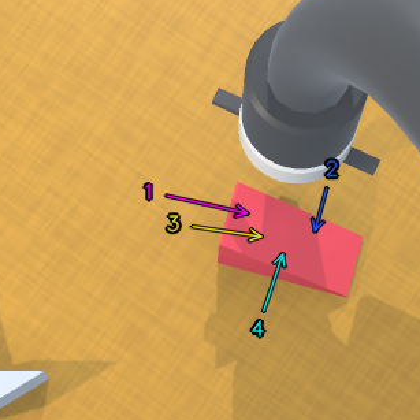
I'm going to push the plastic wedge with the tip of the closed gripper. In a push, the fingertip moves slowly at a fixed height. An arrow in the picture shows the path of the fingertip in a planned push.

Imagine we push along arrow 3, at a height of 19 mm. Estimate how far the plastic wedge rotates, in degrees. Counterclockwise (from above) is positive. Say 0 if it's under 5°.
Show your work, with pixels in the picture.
The push goes from (192, 226) to (261, 236).
In the picture, it goes mostly right.
The center of mass is at (272, 238).
The push's line passes through the center of mass.
Pushing right, through the center of mass, slides it with almost no turn.
Answer: 0
